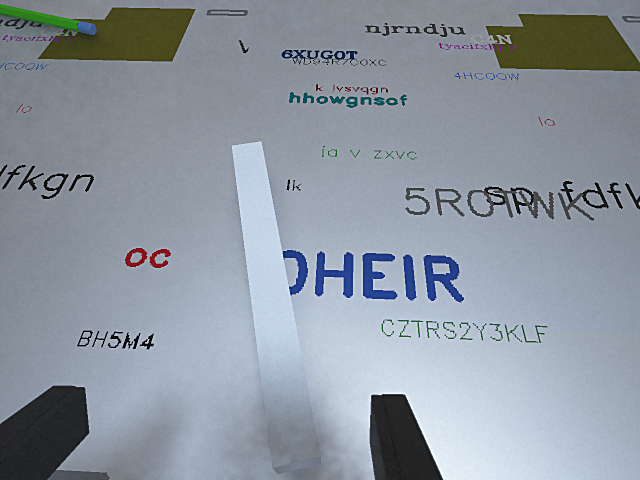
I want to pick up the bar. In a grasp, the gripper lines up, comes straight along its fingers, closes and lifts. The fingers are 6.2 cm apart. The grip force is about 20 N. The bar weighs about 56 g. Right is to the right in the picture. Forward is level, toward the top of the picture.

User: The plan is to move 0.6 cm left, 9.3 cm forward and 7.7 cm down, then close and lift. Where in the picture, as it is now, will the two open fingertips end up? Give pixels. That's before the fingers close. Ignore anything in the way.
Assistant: (207, 250) and (330, 252)

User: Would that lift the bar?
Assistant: Yes.

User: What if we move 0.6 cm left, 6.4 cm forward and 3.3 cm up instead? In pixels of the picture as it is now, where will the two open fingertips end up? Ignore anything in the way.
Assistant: (84, 99) and (339, 102)

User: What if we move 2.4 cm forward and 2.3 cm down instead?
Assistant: (150, 341) and (357, 346)

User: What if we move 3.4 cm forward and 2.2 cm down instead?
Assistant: (156, 310) and (355, 314)

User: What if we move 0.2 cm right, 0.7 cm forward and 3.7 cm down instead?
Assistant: (158, 412) and (362, 418)

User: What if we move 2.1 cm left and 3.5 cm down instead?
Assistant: (73, 437) and (285, 443)

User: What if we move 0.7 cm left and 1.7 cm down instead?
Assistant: (91, 425) and (333, 432)
